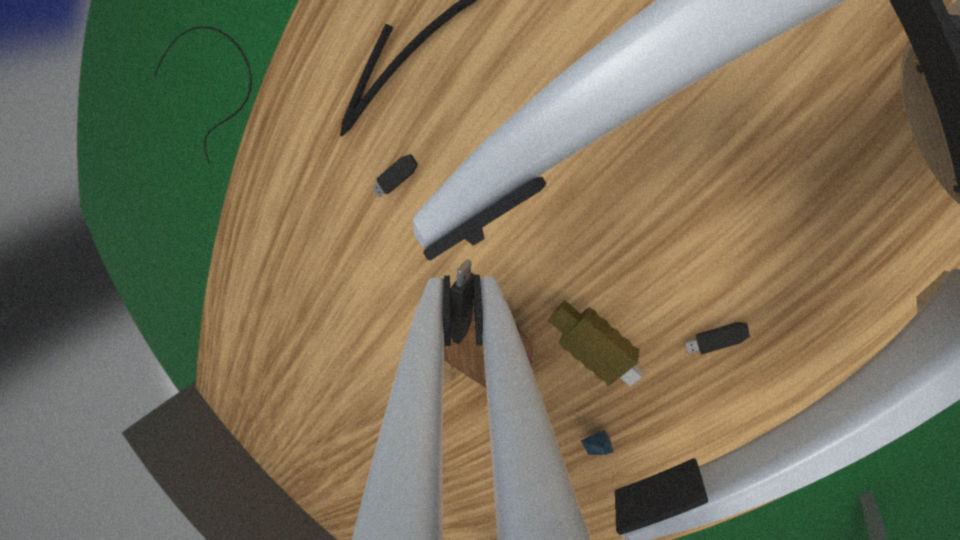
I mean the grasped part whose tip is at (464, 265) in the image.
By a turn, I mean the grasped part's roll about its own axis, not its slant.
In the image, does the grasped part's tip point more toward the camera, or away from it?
Toward
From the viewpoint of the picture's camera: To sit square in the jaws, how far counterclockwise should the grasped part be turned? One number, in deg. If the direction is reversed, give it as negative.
28
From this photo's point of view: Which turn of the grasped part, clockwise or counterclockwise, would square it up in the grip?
Counterclockwise
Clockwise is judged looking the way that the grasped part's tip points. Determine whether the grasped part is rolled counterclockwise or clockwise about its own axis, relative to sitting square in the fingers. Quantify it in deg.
Counterclockwise, 28°
